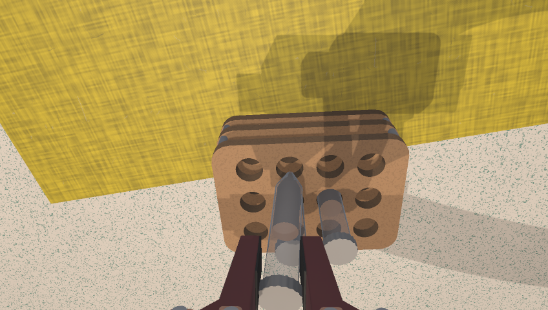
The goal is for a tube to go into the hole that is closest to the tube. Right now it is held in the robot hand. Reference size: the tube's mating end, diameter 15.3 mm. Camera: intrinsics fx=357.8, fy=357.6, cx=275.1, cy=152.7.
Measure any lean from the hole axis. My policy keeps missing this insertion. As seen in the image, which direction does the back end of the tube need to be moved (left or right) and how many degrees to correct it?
Right, 4 degrees

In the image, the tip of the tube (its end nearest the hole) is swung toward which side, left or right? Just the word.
right

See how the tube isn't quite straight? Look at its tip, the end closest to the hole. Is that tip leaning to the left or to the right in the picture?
Right

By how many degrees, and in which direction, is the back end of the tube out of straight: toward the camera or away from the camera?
5°, away from the camera

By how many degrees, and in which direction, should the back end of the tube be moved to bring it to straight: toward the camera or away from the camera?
5°, toward the camera
